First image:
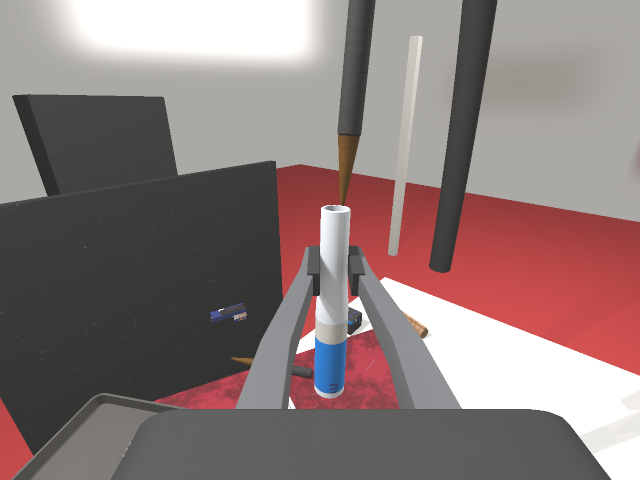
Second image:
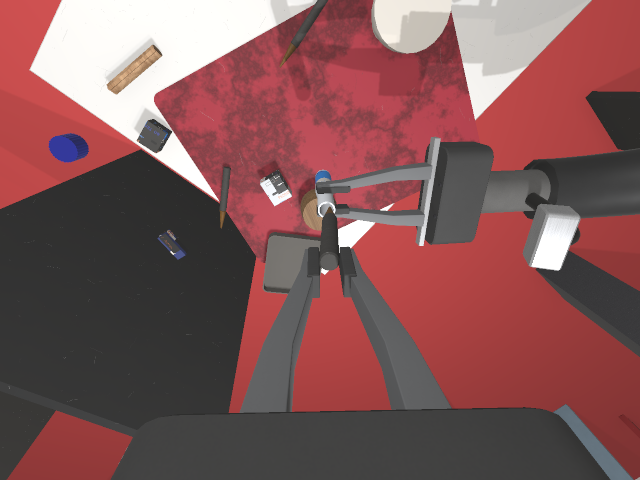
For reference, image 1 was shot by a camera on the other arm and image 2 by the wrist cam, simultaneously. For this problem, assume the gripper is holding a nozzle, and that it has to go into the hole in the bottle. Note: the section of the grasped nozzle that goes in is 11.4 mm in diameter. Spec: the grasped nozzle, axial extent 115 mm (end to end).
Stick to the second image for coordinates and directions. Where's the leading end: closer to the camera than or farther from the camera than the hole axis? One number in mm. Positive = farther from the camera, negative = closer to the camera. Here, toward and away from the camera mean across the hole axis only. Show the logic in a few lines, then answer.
The second image: leading end at (329, 207), hole at (326, 210)
The first image: leading end at (342, 205), hole at (335, 208)
Let g be the gap along the axis, d the offset away from the second image's camera, and s the offset to the right in the second image
s ≈ 3.3 mm
In the second image it looks -1.9 mm out along the axis: 0.34 g + 0.94 d - 0.02 s = -1.9
In the first image it looks 1.7 mm out along the axis: 0.97 g - 0.04 d - 0.23 s = 1.7
Solving: g = 2.4 mm, d = -2.8 mm
Answer: -2.8

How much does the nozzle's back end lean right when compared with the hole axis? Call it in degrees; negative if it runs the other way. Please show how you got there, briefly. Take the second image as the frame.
Leading end at (329, 207)
50 mm back along its center line: (329, 225)
If it were straight, that would be at (332, 228)
The difference has a component of 2.7 px left
At about 1.28 px/mm, that's 2.7 / 1.28 = 2.1 mm
Its back end leans asin(2.1 / 50) = 2° that way, so its leading end points right
Answer: -2

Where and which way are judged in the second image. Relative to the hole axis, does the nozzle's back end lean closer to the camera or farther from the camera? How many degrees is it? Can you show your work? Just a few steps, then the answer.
If it were straight, the nozzle would be seen about 19° from end-on
It's seen about 16° from end-on
Its back end leans 19 - 16 = 3° closer to the camera, so its leading end points farther from the camera
Answer: Closer, 3°
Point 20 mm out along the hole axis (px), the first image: (337, 171)
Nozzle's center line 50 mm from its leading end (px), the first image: (351, 106)
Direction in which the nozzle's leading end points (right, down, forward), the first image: [-0.08, 0.96, 0.28]
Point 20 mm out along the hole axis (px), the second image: (327, 217)
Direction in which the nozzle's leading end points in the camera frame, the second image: [0.03, -0.37, 0.93]
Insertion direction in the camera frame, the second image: [-0.02, -0.43, 0.90]
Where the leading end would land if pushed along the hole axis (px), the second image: (329, 206)
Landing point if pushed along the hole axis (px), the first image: (342, 209)
